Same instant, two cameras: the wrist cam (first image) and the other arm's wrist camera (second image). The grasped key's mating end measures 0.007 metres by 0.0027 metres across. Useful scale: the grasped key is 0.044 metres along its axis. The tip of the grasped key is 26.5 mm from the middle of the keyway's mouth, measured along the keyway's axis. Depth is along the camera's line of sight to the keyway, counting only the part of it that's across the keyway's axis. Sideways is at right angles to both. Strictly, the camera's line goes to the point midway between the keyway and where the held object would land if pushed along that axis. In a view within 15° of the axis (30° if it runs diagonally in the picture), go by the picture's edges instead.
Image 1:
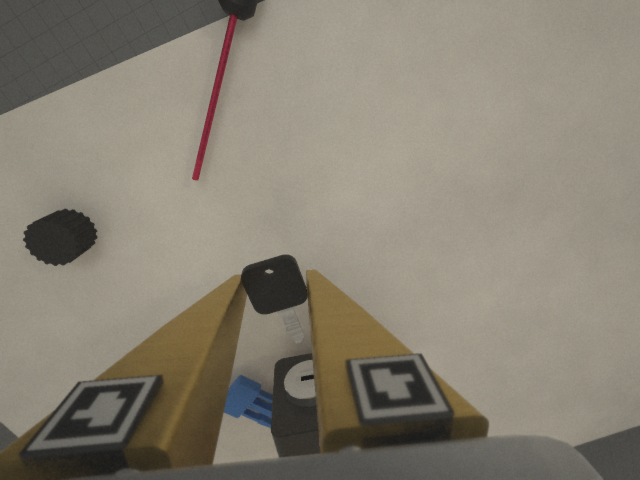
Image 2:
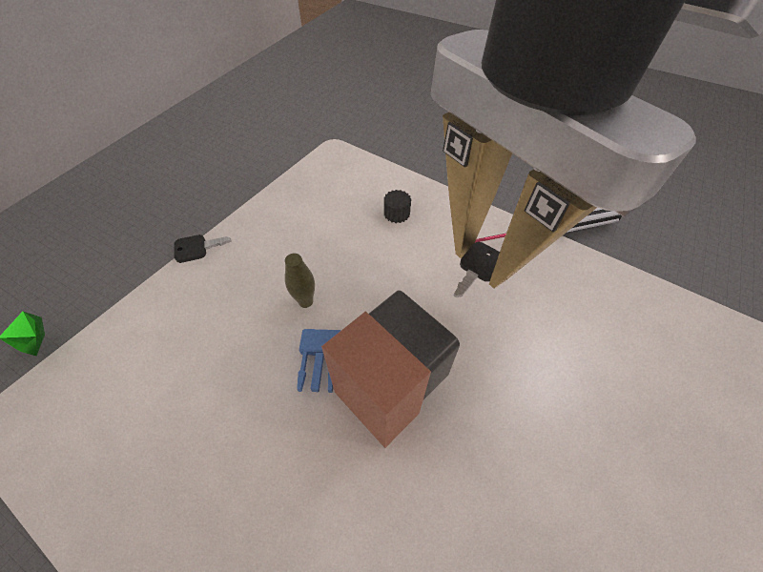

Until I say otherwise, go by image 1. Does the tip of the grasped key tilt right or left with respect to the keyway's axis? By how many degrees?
Right, 7.8 degrees
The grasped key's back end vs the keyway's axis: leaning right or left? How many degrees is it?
Left, 7.8 degrees
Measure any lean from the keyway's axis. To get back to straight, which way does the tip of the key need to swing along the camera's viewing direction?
Toward the camera
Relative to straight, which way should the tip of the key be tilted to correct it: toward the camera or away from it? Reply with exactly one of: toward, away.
toward
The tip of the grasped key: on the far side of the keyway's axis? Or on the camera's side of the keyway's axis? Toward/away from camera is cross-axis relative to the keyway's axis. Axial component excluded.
Camera's side
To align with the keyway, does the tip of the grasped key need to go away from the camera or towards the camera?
Away
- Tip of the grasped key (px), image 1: [298, 341]
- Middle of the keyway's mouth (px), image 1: [308, 377]
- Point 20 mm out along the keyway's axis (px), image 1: [301, 346]
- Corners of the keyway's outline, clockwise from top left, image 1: [301, 376], [315, 374], [315, 378], [301, 381]
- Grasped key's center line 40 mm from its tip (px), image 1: [268, 270]
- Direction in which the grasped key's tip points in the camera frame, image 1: [0.27, 0.85, 0.44]
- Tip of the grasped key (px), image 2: [455, 295]
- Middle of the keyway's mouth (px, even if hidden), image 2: [425, 325]
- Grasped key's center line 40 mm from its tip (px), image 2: [488, 253]
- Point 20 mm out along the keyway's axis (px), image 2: [447, 305]
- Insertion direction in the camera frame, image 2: [-0.72, 0.56, -0.40]
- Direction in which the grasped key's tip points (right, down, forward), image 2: [-0.63, 0.67, -0.40]
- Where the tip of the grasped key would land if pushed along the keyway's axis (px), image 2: [425, 321]
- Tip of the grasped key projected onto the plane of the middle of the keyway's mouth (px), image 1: [308, 383]
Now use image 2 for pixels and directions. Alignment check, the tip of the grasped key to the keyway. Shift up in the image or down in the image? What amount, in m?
Down, 0.0015 m
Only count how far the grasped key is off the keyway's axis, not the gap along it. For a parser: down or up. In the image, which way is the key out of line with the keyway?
up
